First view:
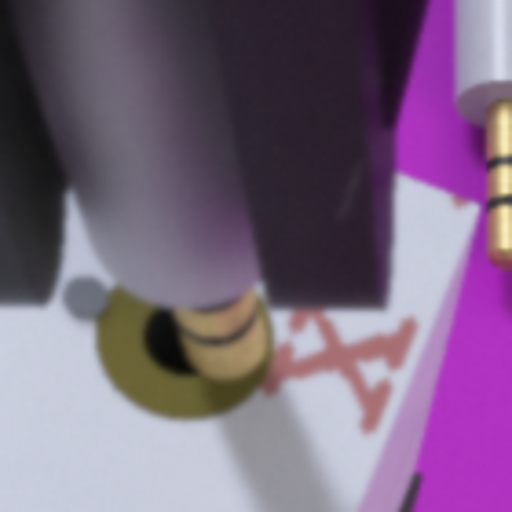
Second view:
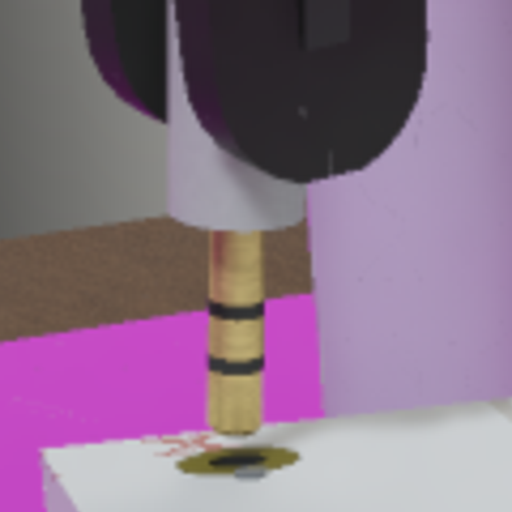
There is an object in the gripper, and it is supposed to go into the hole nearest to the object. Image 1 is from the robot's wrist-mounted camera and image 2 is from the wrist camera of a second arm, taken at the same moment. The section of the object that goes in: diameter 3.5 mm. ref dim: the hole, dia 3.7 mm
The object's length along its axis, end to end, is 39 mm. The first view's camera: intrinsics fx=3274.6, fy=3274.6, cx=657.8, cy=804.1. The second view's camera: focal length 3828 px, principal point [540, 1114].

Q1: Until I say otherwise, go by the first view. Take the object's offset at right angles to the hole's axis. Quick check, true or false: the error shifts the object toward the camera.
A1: True
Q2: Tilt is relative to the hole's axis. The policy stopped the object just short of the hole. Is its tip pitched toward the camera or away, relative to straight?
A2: Its tip is pitched away from the camera.
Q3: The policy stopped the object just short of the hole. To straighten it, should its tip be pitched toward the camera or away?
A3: Its tip should be pitched toward the camera.
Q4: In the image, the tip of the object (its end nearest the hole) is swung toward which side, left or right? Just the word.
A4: right
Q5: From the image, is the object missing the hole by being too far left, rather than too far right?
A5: No
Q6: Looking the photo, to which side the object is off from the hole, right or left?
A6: Right
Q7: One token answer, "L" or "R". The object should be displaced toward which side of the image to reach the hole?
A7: L
